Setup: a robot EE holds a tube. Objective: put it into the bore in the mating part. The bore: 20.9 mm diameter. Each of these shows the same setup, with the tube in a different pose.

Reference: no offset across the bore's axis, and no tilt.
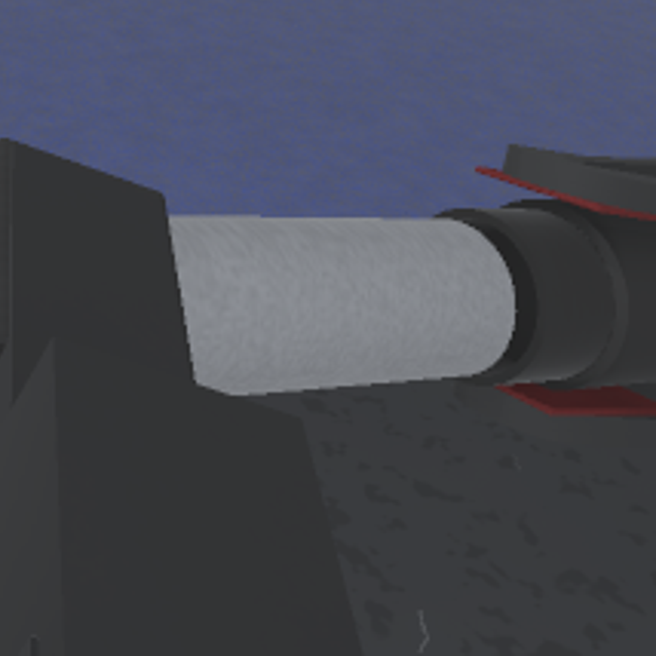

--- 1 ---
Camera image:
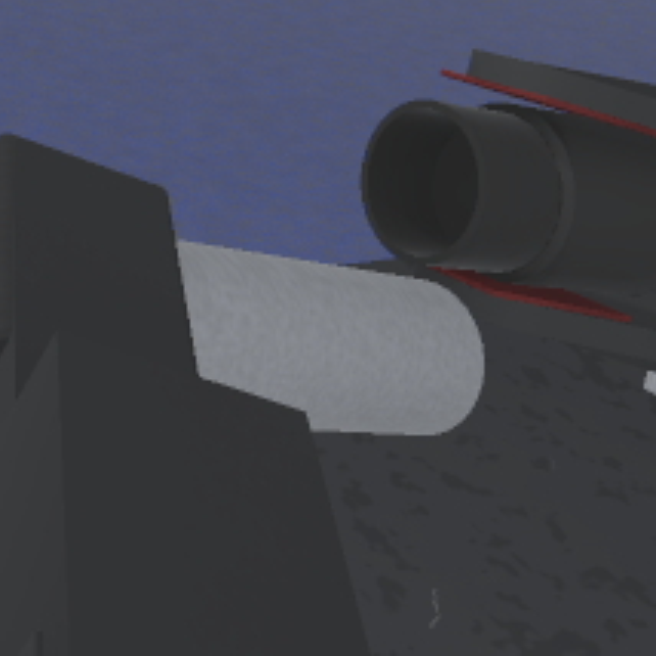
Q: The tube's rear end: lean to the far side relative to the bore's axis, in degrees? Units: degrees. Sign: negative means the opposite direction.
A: -8

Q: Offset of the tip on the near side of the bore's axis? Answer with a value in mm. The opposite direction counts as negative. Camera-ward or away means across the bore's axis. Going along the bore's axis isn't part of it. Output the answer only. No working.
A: 1.2

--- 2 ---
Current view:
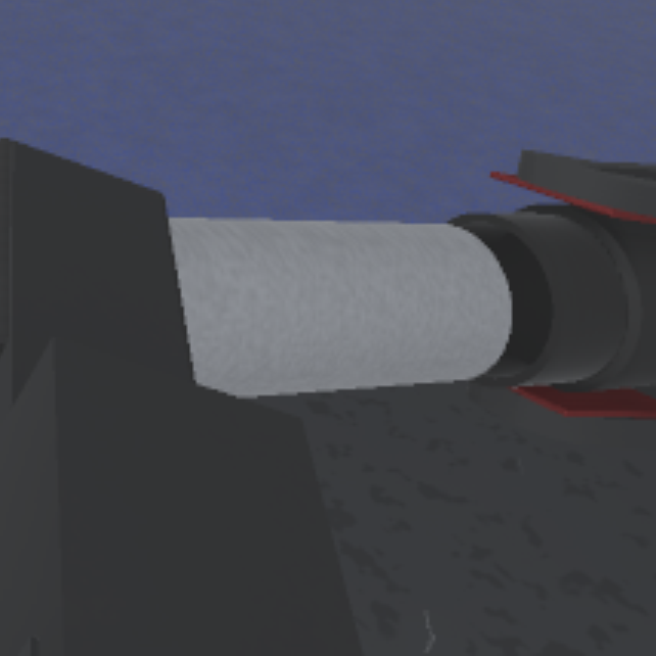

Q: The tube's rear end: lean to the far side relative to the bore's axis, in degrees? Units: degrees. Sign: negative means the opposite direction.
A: 0

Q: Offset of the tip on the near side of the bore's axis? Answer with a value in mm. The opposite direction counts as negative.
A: 0.1

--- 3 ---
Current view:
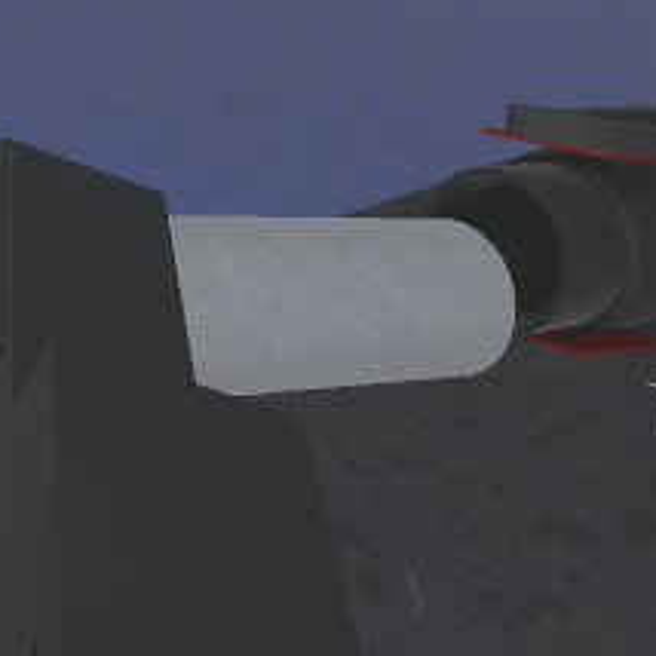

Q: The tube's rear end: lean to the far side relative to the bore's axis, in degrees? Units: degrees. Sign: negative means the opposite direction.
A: 4

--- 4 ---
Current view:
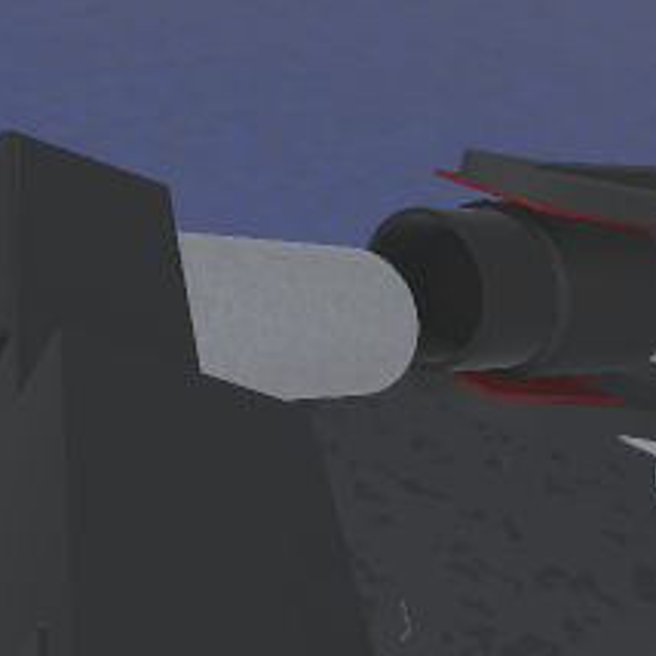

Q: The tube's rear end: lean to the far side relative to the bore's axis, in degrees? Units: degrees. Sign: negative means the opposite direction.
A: -14

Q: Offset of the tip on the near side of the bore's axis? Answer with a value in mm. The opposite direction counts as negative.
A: -3.5

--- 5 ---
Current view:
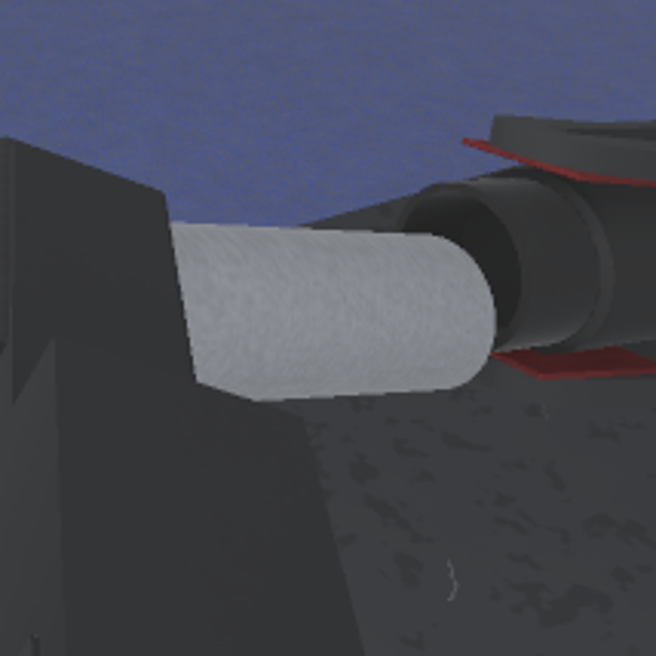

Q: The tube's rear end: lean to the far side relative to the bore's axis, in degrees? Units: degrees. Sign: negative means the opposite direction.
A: -5

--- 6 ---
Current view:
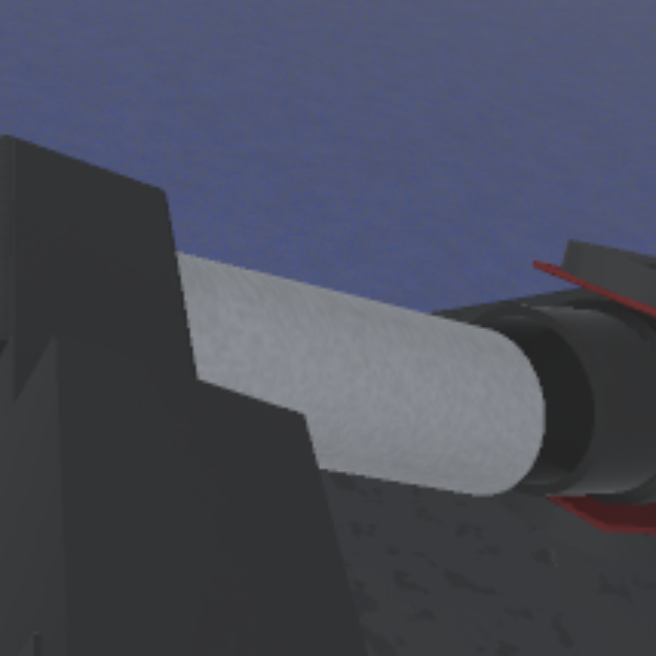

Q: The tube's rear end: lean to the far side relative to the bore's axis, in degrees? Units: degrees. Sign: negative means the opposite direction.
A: 2

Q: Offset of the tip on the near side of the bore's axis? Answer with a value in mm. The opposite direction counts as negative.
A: -1.4

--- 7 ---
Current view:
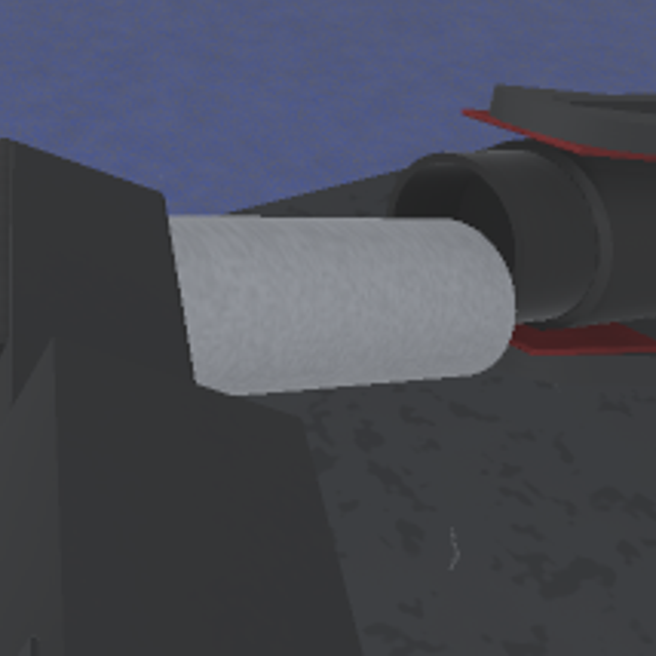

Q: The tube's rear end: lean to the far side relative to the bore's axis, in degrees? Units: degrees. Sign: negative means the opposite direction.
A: -4
